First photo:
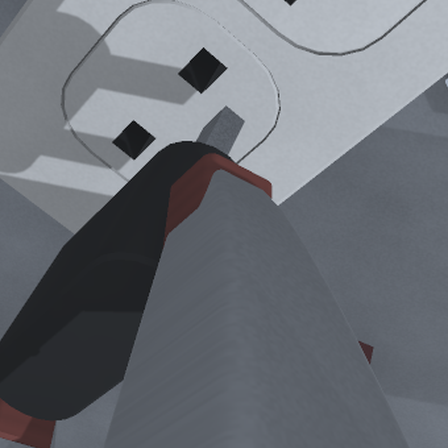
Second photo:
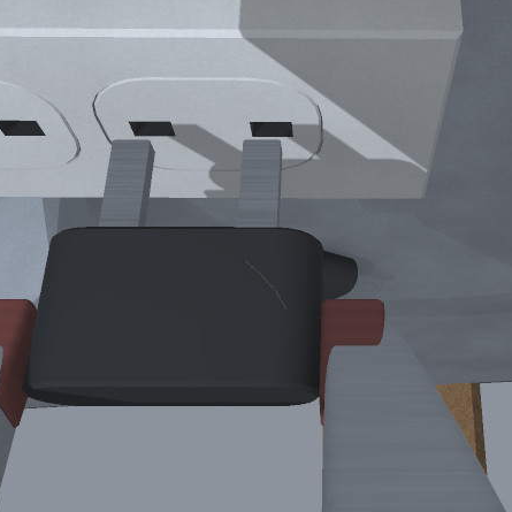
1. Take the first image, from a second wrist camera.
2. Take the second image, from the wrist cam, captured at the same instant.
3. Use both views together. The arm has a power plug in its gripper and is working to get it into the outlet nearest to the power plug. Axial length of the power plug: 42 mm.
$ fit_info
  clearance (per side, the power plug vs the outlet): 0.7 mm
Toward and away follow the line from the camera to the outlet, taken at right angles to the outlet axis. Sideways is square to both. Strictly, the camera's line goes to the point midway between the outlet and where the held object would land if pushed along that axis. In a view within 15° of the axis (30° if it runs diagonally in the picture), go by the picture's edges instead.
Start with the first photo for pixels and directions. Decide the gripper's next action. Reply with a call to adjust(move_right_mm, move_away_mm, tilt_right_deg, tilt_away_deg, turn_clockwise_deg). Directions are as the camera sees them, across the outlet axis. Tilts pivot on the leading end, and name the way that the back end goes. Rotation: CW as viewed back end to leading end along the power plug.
adjust(-7.6, -1.0, 0, 0, 1)
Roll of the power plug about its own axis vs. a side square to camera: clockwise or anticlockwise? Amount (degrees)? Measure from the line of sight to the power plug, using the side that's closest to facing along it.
13° clockwise
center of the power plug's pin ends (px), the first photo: [187, 157]
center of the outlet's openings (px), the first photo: [166, 107]
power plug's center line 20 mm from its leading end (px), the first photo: [144, 234]
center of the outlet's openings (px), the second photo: [212, 129]
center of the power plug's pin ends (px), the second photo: [198, 144]
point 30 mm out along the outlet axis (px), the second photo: [197, 283]
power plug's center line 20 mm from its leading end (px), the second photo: [187, 253]
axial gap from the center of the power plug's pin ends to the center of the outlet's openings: 7.6 mm
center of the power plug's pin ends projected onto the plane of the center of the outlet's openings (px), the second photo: [202, 106]
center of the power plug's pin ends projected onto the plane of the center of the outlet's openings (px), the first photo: [201, 133]
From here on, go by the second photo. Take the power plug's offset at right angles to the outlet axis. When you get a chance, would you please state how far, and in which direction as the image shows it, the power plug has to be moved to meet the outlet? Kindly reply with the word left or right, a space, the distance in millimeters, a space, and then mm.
right 2.0 mm
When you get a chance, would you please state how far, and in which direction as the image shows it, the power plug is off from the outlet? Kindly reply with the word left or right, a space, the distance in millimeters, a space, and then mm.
left 2.0 mm
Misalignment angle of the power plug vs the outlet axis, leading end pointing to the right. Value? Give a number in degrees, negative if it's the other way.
0
